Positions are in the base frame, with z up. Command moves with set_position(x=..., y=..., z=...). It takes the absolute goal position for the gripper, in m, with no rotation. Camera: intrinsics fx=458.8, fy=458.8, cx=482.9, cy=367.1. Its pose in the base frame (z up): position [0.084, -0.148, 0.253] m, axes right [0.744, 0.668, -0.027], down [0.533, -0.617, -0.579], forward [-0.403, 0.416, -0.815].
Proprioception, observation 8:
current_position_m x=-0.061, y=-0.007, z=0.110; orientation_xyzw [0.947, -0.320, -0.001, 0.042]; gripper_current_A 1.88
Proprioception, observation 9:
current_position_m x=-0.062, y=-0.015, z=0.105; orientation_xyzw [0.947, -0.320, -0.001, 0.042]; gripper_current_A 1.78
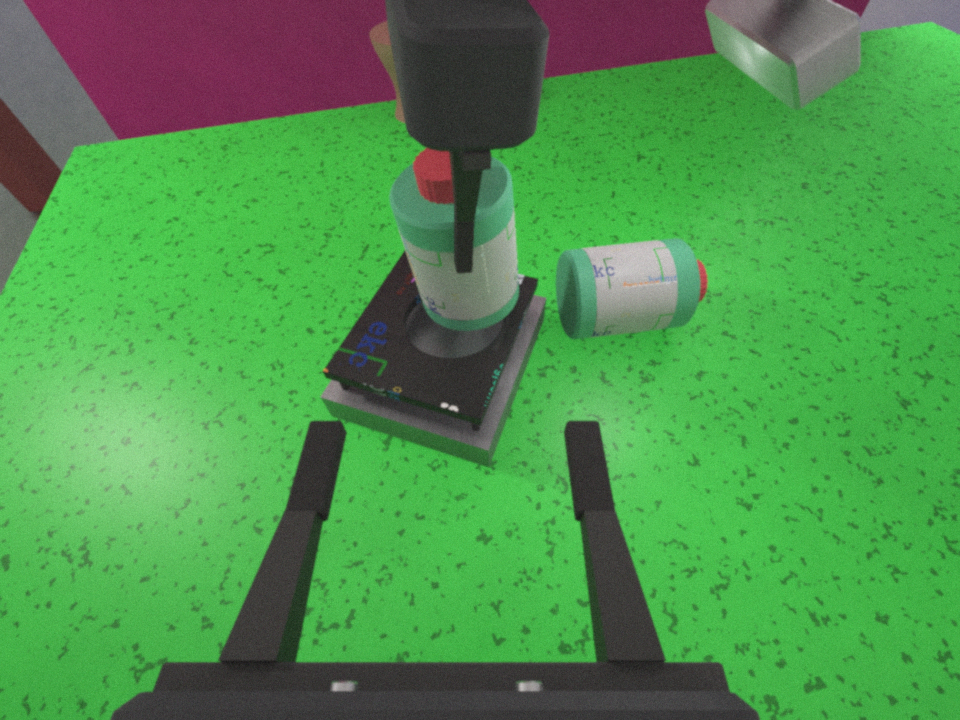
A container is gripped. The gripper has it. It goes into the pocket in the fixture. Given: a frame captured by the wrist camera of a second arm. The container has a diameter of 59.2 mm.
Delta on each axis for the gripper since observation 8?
x=-0.001, y=-0.008, z=-0.005
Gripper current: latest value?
1.78 A
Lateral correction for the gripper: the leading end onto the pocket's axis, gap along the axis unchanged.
set_position(x=-0.060, y=-0.033, z=0.105)
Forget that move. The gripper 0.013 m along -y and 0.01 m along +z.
set_position(x=-0.062, y=-0.028, z=0.115)
